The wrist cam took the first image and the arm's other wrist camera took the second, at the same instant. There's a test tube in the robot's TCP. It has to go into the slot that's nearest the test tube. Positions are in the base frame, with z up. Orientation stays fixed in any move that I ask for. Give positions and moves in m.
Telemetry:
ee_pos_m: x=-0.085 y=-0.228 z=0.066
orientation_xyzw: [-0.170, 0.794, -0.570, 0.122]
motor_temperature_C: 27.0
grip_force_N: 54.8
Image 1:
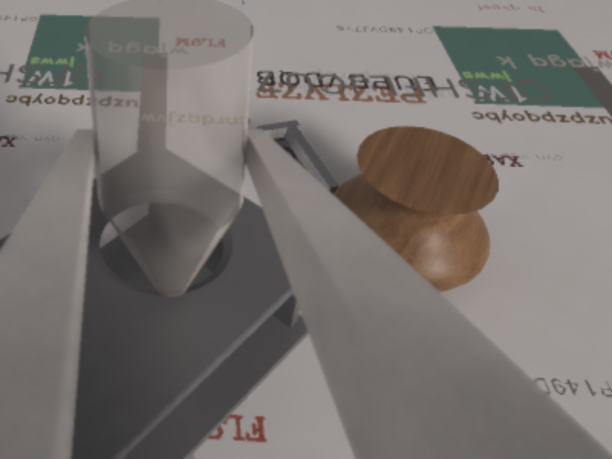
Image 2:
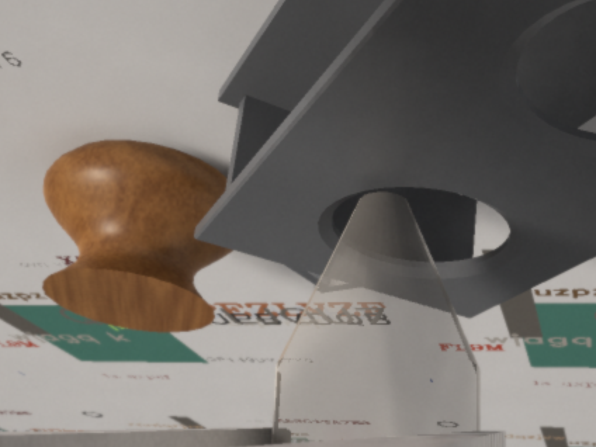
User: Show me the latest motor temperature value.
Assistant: 27.0 C

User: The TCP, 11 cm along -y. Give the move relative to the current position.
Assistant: x=0.000 y=-0.110 z=0.000

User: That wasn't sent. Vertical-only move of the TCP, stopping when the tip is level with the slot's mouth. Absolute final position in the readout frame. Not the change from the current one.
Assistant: x=-0.085 y=-0.228 z=0.065
